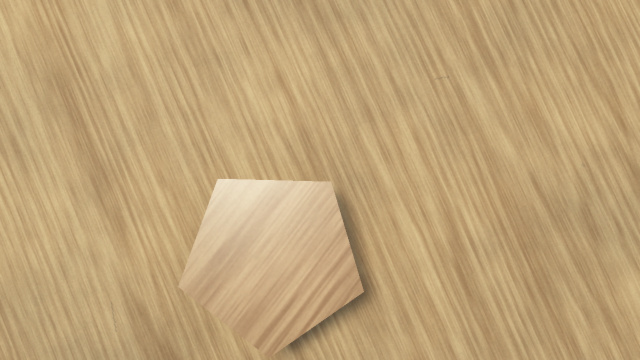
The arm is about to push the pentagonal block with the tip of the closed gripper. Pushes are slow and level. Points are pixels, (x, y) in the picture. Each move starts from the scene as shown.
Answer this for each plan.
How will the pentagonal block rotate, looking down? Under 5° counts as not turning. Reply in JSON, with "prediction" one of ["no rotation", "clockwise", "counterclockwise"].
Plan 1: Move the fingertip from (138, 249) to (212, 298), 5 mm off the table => {"prediction": "counterclockwise"}
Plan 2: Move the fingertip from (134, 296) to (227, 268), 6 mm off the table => {"prediction": "no rotation"}
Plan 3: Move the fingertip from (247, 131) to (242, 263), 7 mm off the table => {"prediction": "counterclockwise"}
